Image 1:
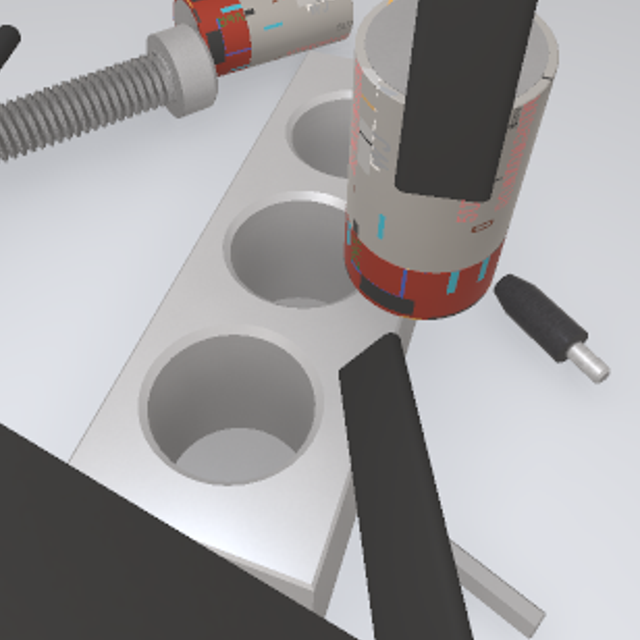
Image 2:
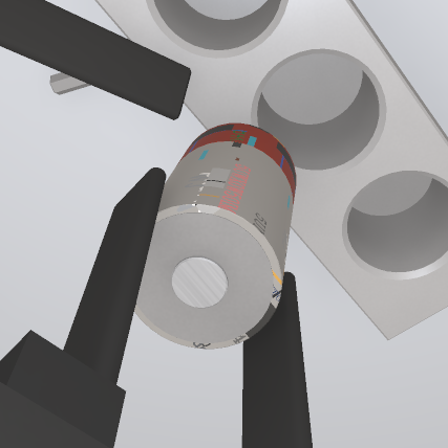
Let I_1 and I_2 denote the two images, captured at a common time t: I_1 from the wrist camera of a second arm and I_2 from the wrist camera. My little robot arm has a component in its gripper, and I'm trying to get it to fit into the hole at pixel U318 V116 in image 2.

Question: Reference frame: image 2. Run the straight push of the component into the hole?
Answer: No. Tilt the component's back end 5° right and 5° away from the camera, pivoting on its leading end. Shift the component 0.023 m right and 0.015 m toward the camera. Then slide it straight in.
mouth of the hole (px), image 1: (301, 245)
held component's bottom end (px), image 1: (418, 256)
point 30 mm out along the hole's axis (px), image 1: (304, 150)
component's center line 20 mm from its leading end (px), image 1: (428, 200)
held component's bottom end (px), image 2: (237, 179)
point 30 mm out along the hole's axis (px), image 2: (326, 157)
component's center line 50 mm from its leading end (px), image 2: (208, 257)
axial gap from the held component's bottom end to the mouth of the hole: 0.008 m
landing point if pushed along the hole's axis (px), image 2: (238, 168)
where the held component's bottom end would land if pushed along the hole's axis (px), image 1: (414, 279)
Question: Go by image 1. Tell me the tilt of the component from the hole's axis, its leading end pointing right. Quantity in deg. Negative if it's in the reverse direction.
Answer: 1
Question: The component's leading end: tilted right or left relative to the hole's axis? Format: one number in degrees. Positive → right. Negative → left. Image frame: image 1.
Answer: 1
